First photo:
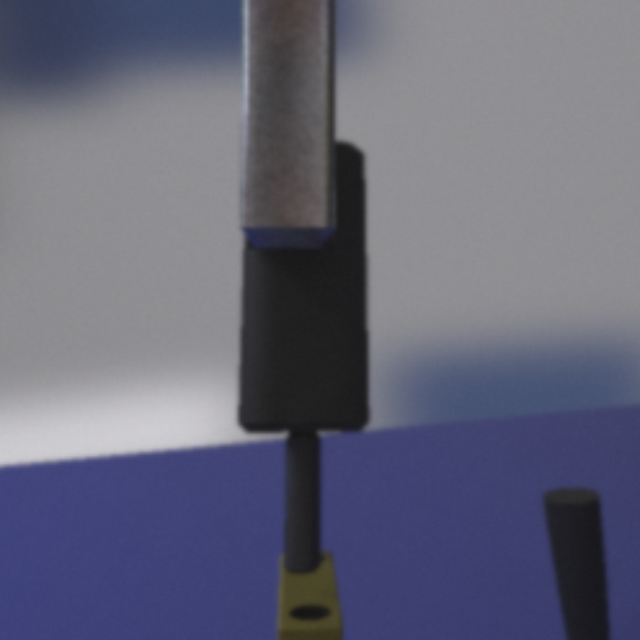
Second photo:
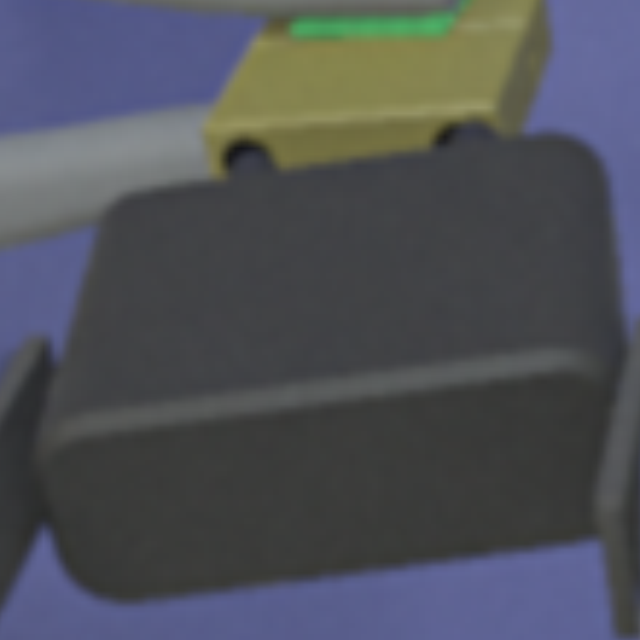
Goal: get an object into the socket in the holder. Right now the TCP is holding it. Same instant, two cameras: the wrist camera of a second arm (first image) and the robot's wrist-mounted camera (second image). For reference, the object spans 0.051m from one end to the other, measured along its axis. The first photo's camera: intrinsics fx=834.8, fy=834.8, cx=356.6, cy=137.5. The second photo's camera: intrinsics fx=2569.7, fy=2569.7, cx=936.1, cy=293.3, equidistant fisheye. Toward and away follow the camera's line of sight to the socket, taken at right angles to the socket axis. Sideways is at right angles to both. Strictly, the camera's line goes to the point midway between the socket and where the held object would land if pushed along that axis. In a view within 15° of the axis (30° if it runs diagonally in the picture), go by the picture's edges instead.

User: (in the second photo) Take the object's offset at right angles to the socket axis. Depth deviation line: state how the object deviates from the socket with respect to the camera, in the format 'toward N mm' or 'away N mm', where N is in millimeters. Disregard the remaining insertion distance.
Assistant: toward 1.7 mm
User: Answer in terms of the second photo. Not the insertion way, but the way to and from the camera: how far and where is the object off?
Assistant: 1.7 mm too close to the camera
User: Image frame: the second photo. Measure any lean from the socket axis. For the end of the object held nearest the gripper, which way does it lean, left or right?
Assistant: right
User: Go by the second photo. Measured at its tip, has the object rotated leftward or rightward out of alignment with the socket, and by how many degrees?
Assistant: Leftward, 8°
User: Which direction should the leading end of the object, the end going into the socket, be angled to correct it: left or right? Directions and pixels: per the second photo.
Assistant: right
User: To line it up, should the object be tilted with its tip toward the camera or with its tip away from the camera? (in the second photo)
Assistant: Tilt it 5° with its tip toward the camera.
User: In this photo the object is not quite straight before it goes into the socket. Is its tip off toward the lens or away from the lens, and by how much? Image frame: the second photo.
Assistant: Away from the lens, 5°
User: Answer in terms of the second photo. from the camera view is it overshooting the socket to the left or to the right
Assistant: to the right
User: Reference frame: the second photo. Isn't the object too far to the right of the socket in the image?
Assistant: Yes
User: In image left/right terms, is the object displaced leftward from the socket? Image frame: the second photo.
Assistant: No
